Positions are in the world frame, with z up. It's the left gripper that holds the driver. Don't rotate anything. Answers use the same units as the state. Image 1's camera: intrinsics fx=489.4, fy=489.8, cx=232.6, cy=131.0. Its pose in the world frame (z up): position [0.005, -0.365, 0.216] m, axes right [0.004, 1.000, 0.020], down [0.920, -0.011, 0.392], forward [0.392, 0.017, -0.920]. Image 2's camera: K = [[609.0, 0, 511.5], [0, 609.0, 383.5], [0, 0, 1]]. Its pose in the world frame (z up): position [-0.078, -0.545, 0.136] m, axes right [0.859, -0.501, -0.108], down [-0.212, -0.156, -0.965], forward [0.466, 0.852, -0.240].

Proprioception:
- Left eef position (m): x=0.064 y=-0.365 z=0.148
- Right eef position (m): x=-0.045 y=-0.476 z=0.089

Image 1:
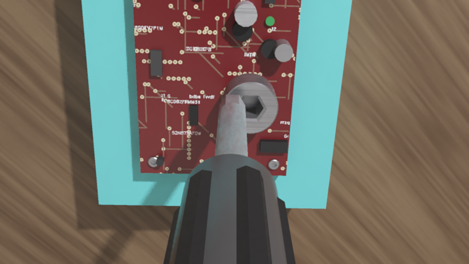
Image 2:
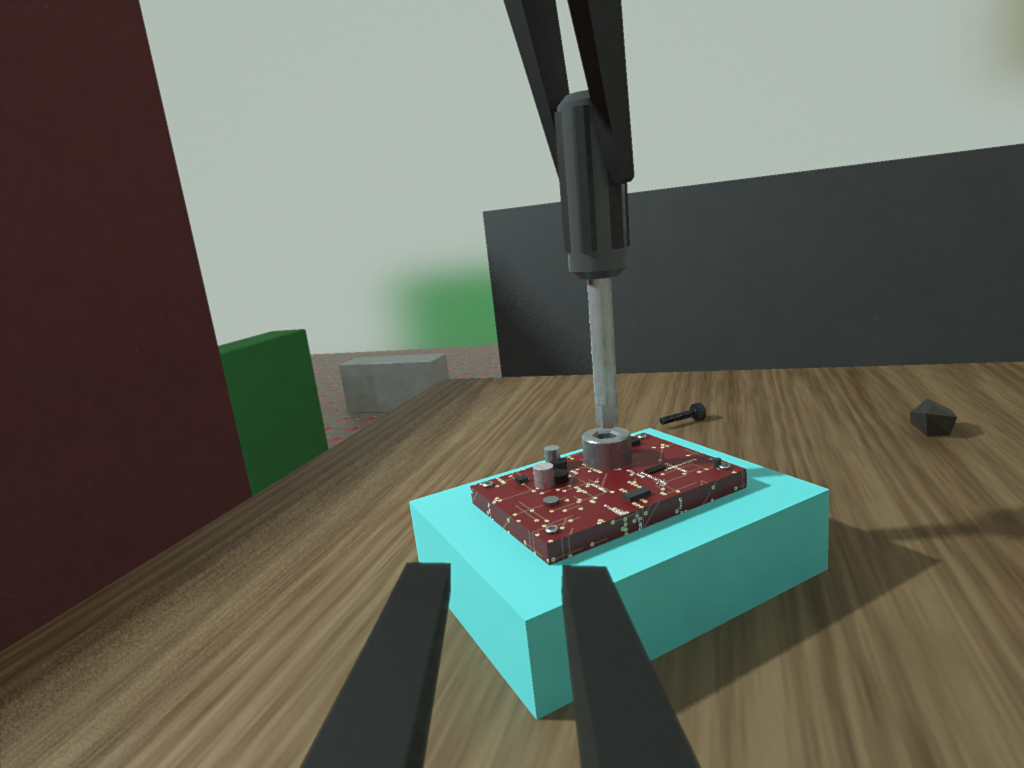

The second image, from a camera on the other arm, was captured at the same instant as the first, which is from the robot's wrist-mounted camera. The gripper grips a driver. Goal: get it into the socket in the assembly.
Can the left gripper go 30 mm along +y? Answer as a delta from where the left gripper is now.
x=0.000 y=0.030 z=0.000
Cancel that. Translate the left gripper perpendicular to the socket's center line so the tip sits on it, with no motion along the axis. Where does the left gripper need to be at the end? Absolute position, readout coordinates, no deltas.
x=0.068 y=-0.358 z=0.148
